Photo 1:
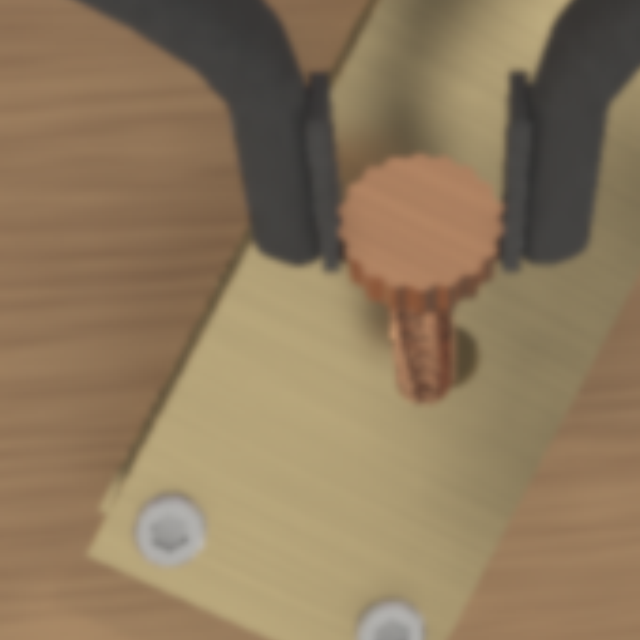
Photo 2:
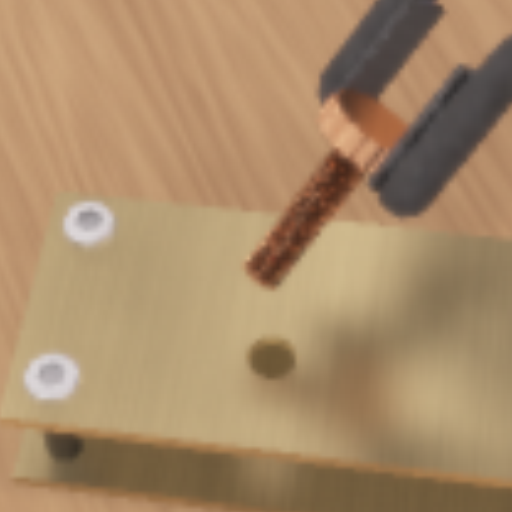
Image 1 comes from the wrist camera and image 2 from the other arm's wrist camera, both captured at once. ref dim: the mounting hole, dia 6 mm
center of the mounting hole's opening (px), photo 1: [448, 357]
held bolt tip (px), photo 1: [424, 380]
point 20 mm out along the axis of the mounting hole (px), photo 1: [490, 402]
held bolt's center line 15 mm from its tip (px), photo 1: [422, 286]
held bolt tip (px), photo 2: [260, 275]
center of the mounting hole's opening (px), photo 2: [271, 357]
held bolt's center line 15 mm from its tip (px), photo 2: [333, 181]
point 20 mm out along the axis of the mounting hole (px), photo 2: [269, 260]
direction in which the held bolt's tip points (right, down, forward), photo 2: [-0.54, 0.73, 0.42]
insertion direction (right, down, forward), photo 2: [0.04, 0.60, 0.80]
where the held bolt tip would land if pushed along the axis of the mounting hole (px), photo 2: [261, 330]
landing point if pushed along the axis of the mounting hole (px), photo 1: [405, 356]

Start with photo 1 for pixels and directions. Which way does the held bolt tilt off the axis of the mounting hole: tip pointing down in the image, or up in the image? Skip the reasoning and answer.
down

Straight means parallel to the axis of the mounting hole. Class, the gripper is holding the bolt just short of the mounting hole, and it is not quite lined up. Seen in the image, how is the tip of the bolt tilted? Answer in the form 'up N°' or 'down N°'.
down 40.2°

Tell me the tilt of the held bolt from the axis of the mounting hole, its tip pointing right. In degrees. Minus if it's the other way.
7.1

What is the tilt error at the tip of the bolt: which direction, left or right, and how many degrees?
Right, 7.1°

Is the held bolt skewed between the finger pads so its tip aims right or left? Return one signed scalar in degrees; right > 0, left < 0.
0.0
